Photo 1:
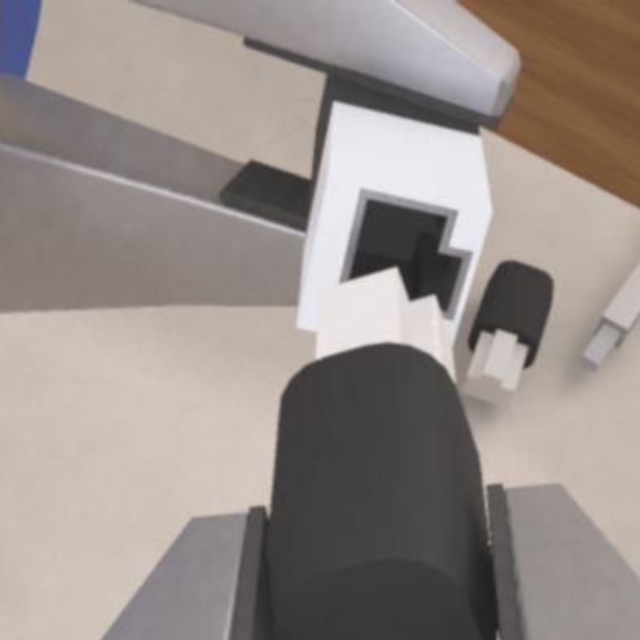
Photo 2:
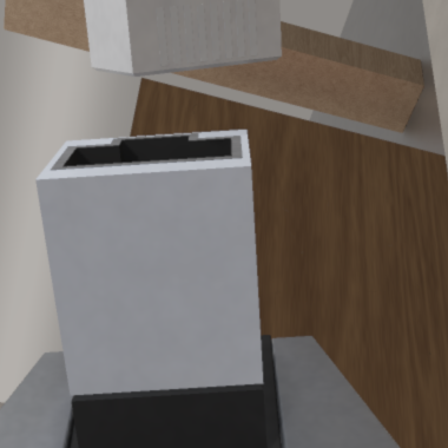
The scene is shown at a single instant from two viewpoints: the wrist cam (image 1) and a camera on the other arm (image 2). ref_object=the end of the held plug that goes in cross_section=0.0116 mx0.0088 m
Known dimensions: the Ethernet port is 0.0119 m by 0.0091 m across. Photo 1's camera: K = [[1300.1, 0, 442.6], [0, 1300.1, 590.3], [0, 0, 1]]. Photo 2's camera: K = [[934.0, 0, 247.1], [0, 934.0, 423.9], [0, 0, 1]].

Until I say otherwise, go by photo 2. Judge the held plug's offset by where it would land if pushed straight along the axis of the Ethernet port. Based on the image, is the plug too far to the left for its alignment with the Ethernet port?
No

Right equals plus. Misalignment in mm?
3.2 mm
